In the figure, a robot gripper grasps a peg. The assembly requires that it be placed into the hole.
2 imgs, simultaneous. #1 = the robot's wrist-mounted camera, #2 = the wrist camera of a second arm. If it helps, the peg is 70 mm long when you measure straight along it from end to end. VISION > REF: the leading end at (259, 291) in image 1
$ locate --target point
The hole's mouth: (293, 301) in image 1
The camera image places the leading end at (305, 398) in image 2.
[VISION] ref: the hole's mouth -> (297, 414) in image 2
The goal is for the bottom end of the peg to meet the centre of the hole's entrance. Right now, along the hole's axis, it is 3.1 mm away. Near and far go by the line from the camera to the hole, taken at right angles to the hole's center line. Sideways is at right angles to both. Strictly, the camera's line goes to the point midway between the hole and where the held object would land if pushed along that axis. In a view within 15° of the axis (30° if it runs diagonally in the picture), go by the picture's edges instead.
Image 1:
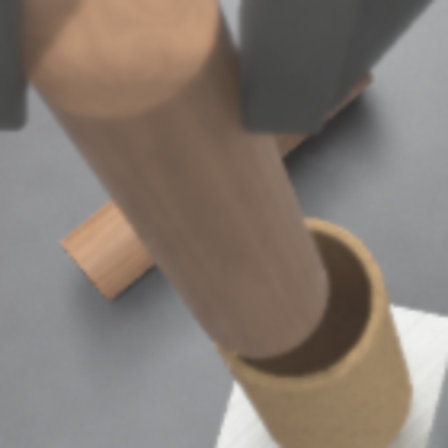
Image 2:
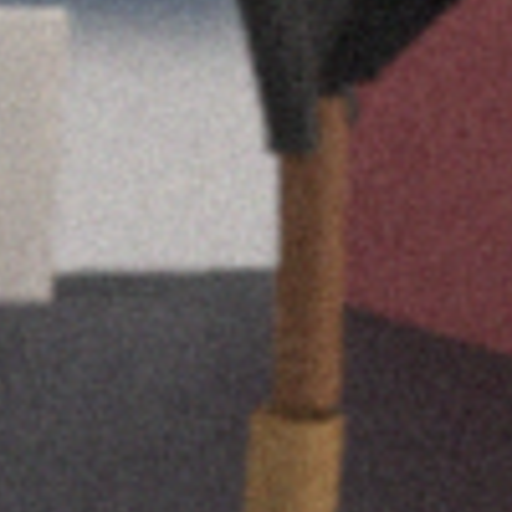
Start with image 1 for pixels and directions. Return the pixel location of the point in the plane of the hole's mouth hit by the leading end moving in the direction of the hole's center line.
(264, 300)
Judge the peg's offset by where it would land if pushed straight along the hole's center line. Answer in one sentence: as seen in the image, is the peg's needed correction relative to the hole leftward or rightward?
Its needed correction is rightward.
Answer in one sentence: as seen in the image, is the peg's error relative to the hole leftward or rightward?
Its error is leftward.
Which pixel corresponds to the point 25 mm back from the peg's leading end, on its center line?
(221, 219)
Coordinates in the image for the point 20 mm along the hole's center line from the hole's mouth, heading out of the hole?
(265, 237)
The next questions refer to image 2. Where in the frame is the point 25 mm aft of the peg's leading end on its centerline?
(308, 293)
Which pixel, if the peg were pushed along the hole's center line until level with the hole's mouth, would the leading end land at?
(304, 411)
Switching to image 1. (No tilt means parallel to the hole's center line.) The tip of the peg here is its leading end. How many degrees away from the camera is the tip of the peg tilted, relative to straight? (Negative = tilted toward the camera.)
3°
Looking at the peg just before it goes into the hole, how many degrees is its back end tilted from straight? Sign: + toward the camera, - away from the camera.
+3°
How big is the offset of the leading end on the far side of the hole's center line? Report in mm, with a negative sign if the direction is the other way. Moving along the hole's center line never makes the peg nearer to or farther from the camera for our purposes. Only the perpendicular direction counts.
2
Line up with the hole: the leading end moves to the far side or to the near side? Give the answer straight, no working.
near side
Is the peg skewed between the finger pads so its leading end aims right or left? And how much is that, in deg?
13 degrees right
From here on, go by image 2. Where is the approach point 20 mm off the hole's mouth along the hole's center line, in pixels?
(304, 330)
